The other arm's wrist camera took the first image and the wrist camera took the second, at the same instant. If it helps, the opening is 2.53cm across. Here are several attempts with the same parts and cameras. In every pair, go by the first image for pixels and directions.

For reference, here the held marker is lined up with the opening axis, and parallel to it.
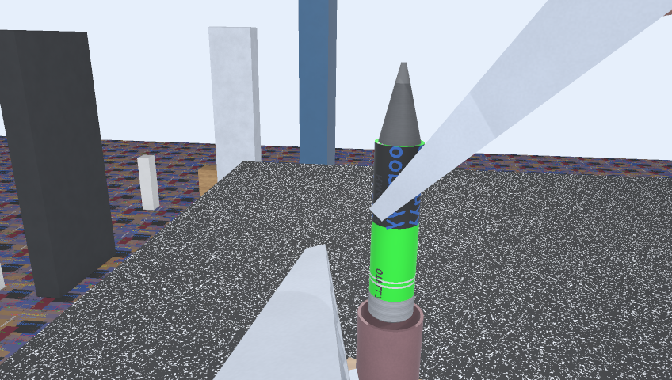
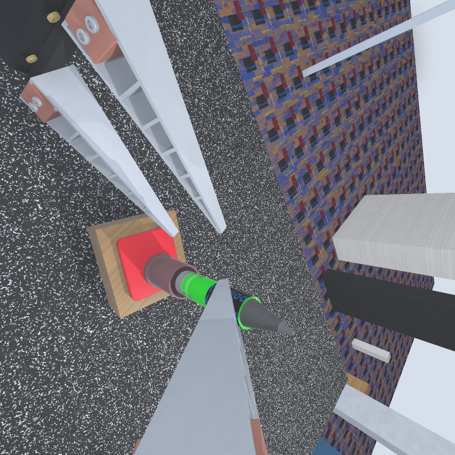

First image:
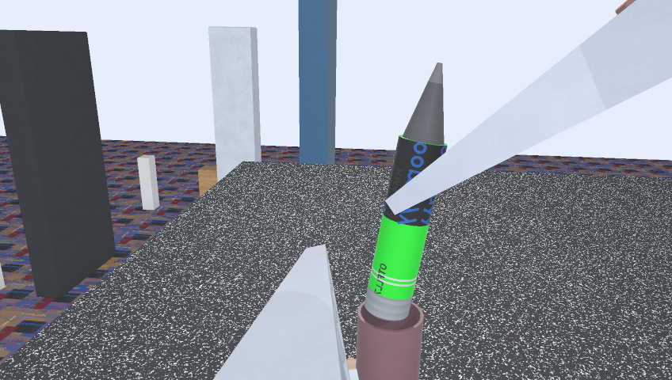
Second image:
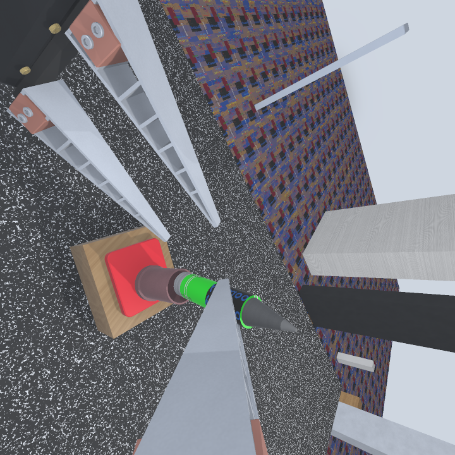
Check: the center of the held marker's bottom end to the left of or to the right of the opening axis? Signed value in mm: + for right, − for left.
-2.0
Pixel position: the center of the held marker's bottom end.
[385, 310]
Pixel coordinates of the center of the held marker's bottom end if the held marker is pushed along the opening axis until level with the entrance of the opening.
[385, 314]
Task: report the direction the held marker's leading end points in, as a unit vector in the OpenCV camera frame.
[-0.17, 0.96, 0.24]
